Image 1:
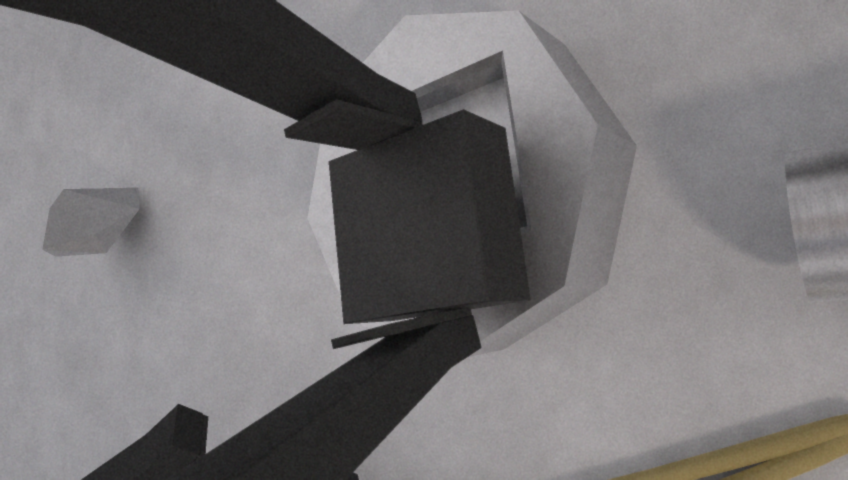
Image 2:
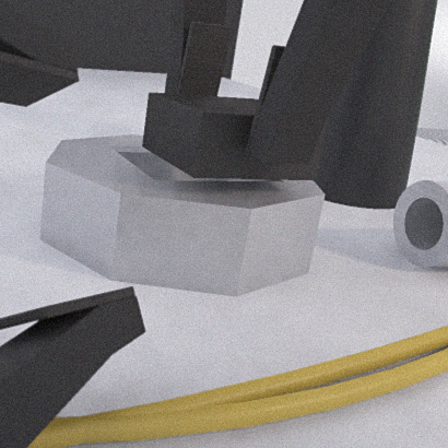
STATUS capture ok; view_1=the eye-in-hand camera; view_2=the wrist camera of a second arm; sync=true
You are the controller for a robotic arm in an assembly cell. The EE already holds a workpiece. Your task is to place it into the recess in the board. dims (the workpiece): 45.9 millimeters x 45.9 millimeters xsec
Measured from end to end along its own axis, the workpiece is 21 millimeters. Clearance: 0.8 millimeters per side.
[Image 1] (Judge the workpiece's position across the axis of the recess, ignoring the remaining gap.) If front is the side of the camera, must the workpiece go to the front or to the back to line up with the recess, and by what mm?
To the back, 10 mm.
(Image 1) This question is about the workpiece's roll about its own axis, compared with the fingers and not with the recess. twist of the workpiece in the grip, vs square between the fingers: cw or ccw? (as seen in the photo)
cw
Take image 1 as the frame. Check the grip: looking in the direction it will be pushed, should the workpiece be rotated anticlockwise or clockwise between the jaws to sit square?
It should be rotated anticlockwise between the jaws.
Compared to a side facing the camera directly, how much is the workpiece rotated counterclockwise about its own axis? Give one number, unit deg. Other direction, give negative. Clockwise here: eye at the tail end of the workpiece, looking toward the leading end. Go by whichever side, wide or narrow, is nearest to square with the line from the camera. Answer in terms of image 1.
+18
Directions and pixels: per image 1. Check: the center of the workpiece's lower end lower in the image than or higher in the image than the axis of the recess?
lower
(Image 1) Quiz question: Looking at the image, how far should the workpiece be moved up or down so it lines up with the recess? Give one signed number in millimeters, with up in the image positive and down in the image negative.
+18 mm
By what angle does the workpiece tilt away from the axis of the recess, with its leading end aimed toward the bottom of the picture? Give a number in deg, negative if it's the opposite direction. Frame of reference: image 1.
+1
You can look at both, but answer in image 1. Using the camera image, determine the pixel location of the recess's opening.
(440, 164)
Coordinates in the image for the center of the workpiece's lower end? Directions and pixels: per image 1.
(446, 230)
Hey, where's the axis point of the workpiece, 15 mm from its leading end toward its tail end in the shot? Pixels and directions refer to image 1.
(413, 225)
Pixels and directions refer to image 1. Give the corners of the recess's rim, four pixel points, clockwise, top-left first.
(372, 114), (497, 59), (523, 225), (390, 257)
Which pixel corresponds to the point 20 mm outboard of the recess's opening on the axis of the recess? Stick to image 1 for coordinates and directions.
(397, 153)
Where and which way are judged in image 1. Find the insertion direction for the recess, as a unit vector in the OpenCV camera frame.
[0.61, 0.05, 0.79]
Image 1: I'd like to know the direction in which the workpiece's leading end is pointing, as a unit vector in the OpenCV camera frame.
[0.60, 0.07, 0.80]
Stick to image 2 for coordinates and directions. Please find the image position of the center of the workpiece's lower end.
(223, 163)
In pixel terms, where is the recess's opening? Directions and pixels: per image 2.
(190, 162)
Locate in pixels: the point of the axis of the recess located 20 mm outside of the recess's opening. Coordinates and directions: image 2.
(198, 112)
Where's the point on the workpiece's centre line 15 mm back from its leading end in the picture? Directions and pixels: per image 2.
(230, 122)
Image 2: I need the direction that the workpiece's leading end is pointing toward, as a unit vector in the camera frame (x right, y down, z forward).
[-0.09, 0.95, 0.28]
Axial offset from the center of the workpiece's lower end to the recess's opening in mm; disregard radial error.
5 mm
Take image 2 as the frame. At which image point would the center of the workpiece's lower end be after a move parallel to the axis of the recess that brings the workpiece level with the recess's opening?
(221, 177)
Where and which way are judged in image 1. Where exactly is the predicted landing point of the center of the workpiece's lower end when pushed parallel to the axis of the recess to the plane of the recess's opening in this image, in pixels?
(457, 231)
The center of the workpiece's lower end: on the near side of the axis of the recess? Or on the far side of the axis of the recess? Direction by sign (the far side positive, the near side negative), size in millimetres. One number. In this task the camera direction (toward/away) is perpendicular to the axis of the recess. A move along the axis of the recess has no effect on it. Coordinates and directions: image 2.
-17
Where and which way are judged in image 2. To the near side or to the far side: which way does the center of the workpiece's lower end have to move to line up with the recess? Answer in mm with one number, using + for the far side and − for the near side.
+17
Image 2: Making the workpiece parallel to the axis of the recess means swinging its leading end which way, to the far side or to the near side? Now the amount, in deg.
1° to the far side
